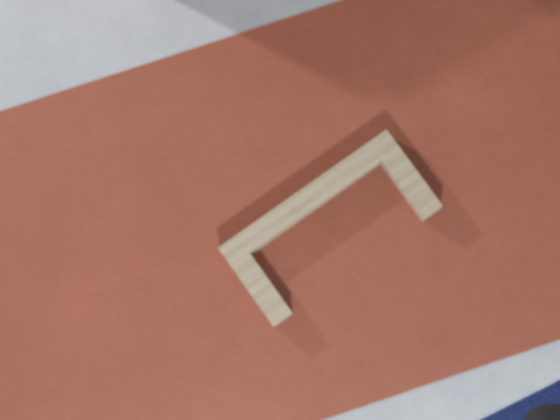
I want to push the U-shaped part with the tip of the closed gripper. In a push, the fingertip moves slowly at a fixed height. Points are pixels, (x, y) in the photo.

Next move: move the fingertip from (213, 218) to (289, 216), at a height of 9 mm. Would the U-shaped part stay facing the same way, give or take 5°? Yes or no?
No
